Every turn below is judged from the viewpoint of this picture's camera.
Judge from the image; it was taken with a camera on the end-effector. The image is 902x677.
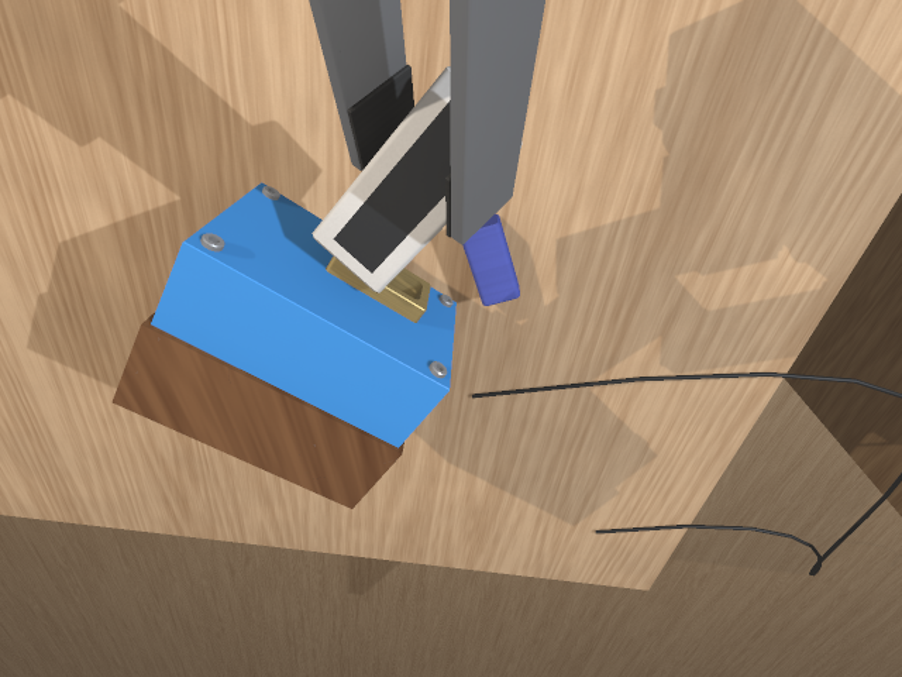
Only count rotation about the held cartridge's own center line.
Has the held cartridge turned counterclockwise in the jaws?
yes
